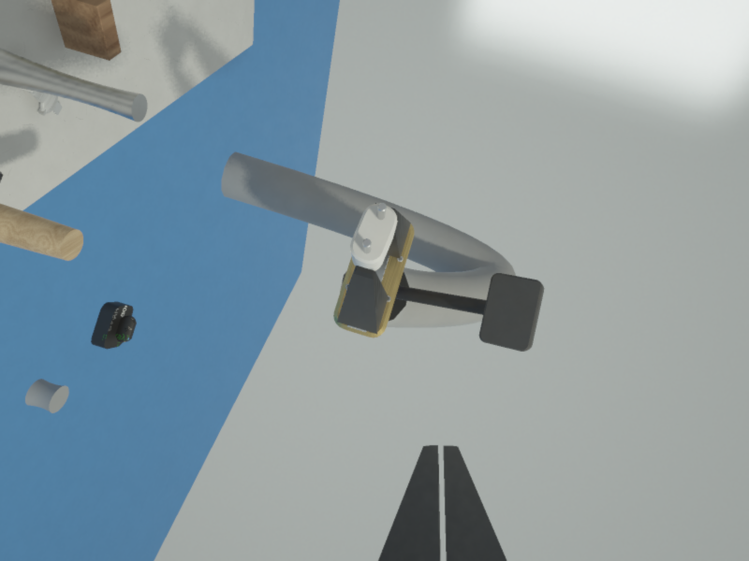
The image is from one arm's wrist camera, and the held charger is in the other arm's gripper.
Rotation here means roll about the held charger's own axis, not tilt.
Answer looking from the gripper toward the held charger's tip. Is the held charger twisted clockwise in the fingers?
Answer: no

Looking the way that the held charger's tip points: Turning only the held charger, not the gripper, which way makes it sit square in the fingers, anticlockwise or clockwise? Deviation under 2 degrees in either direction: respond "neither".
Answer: clockwise

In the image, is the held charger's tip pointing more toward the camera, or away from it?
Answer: toward
